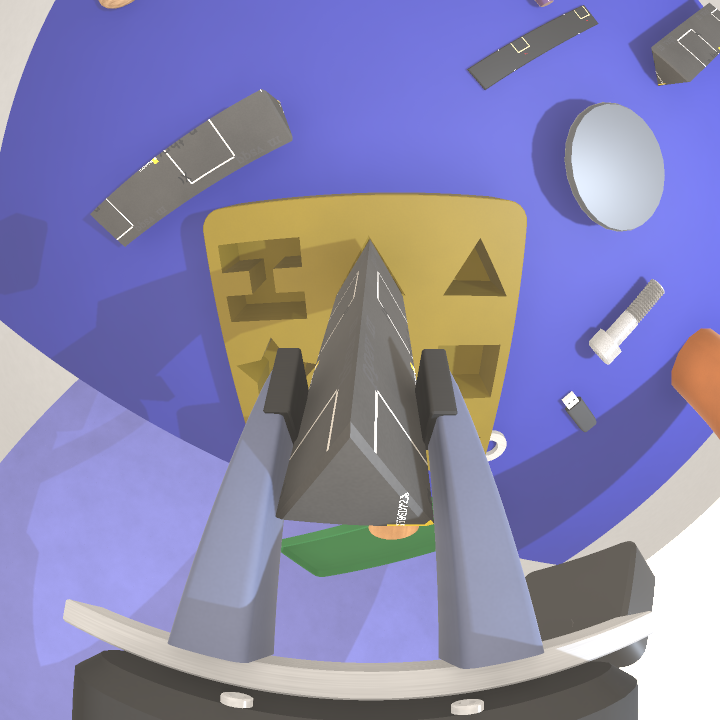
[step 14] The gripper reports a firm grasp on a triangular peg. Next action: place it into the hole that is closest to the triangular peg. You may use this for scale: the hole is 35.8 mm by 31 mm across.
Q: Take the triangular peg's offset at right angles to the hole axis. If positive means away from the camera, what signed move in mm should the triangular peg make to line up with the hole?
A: +2 mm
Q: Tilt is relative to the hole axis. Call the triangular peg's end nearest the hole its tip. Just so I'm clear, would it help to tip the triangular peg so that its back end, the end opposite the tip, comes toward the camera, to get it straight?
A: Yes
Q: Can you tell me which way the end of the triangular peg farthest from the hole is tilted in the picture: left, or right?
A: Left
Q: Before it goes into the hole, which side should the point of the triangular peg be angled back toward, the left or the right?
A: It should be angled back toward the left.
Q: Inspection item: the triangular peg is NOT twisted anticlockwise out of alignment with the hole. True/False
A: True
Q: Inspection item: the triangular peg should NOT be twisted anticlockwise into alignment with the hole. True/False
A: False
